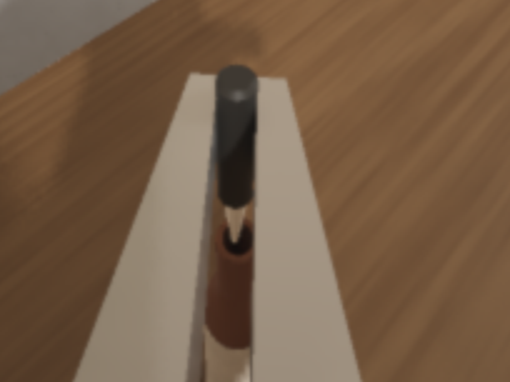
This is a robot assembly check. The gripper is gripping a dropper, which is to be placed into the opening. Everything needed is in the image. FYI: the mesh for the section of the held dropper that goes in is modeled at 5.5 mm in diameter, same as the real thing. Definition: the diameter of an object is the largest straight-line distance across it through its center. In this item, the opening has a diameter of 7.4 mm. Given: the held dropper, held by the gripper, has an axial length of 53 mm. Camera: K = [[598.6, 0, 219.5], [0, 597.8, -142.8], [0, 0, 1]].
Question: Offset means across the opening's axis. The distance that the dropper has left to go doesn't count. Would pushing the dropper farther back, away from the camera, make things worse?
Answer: No
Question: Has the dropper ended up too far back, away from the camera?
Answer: No
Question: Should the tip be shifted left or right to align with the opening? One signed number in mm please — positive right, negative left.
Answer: 0.7
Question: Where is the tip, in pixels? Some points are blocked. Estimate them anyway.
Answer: (234, 239)
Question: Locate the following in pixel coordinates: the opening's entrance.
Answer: (237, 238)
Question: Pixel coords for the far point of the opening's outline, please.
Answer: (238, 222)
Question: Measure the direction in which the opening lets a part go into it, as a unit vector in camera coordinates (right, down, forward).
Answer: [0.01, 0.85, 0.53]
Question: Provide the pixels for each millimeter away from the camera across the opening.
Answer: 4.5
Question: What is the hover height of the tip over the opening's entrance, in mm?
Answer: 11.6
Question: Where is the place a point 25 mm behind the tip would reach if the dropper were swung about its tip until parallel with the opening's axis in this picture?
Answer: (235, 173)
